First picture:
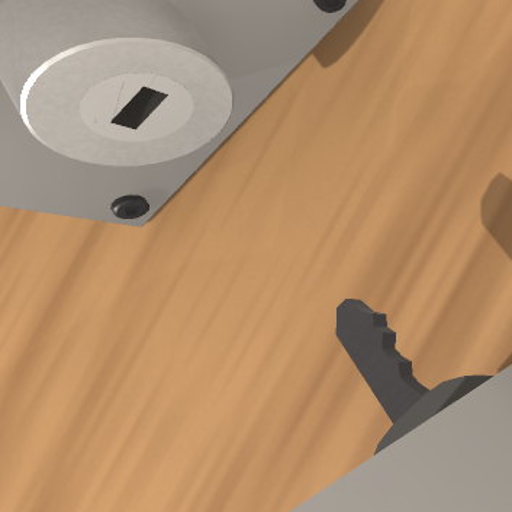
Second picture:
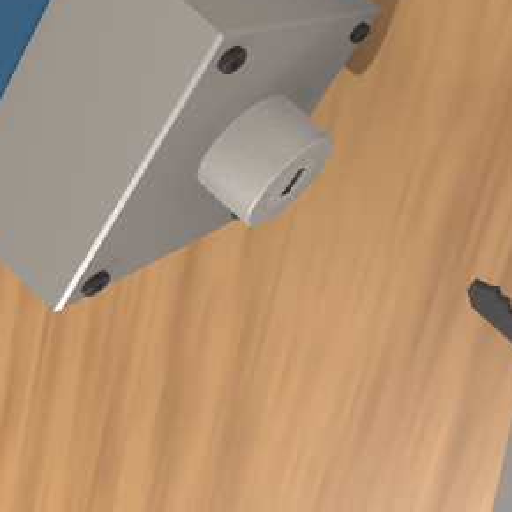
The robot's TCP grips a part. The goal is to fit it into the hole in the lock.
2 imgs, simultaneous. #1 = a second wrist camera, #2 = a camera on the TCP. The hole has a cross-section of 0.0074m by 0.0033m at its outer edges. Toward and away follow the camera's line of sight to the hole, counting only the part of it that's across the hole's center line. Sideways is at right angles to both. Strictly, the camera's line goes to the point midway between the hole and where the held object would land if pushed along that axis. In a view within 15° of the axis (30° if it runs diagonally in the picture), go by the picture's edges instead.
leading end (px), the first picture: (348, 303)
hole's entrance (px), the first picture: (139, 108)
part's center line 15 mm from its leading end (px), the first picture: (403, 385)
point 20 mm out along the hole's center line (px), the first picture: (200, 207)
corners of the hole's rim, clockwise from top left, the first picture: (143, 85), (168, 94), (135, 129), (109, 122)
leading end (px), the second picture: (471, 283)
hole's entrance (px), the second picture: (292, 182)
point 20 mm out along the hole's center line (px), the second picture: (367, 247)
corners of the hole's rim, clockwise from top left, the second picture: (297, 171), (306, 166), (288, 192), (279, 197)
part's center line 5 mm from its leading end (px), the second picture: (490, 300)
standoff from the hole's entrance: 40.2 mm
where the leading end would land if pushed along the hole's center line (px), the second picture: (326, 157)
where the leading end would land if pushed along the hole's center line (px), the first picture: (221, 113)

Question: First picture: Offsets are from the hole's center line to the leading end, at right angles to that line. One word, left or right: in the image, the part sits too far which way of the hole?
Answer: right

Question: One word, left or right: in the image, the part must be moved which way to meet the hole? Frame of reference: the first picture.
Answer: left

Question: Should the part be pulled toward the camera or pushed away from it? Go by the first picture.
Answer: pulled

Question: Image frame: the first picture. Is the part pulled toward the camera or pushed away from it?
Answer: pushed

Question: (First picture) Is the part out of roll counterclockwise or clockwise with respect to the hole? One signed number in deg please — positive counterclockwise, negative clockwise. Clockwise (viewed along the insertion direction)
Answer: 0

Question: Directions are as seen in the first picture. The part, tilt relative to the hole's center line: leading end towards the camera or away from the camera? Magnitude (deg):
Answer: 1° away
